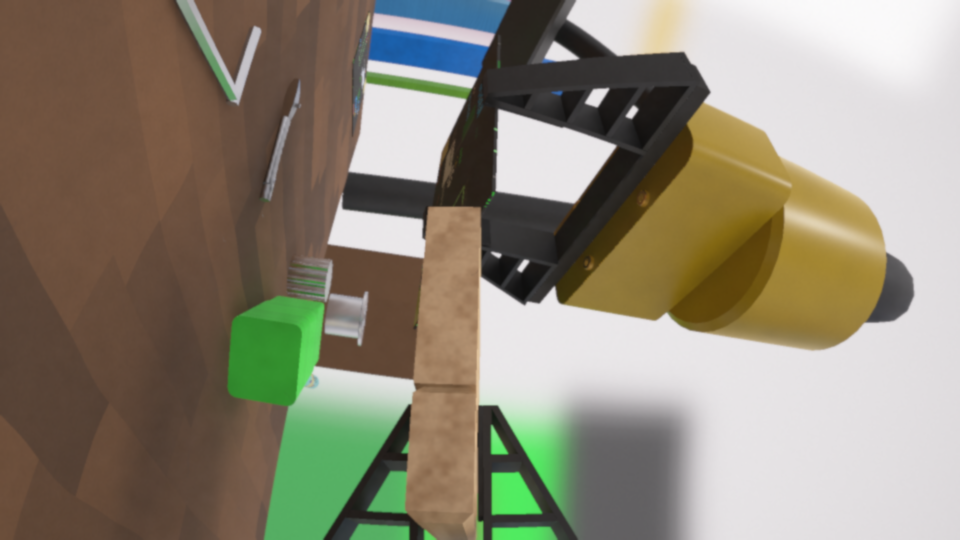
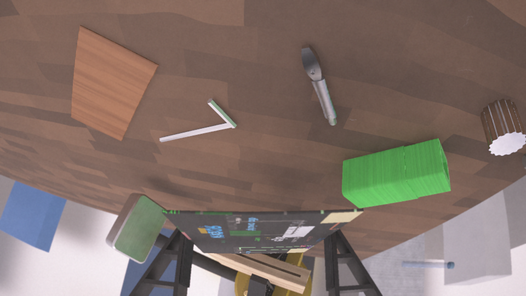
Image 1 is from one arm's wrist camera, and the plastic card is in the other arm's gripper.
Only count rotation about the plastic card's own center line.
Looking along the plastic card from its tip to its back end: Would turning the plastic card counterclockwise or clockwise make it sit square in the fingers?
Counterclockwise
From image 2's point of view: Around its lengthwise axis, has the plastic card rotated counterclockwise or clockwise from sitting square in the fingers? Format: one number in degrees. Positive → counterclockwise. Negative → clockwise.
2.5
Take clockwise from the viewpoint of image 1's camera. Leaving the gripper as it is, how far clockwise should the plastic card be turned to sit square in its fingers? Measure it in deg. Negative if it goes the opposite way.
-2.5
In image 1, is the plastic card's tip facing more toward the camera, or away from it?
Toward
